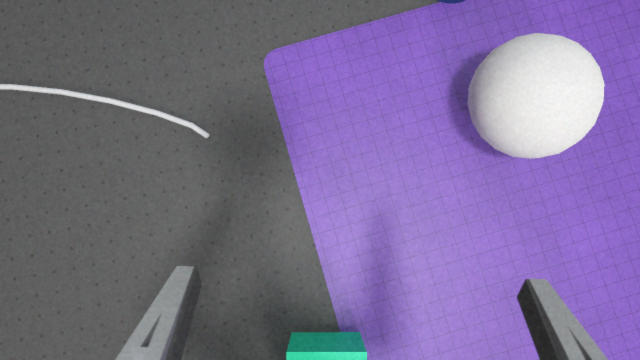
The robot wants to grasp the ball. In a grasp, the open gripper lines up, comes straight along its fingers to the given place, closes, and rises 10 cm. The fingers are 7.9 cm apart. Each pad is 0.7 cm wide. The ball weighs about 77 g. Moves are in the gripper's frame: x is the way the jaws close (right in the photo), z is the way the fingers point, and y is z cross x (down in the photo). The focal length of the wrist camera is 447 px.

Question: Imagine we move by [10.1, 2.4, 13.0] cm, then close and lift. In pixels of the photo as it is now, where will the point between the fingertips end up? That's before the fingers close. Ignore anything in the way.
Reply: [545, 108]

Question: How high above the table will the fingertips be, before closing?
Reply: 3.6 cm

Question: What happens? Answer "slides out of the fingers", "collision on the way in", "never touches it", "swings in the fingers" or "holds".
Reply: holds

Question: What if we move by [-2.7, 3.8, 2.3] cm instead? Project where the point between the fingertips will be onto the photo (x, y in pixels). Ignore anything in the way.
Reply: [269, 293]

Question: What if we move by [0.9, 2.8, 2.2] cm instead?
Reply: [377, 280]

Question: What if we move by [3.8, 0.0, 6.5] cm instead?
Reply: [458, 138]

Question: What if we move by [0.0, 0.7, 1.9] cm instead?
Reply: [355, 243]
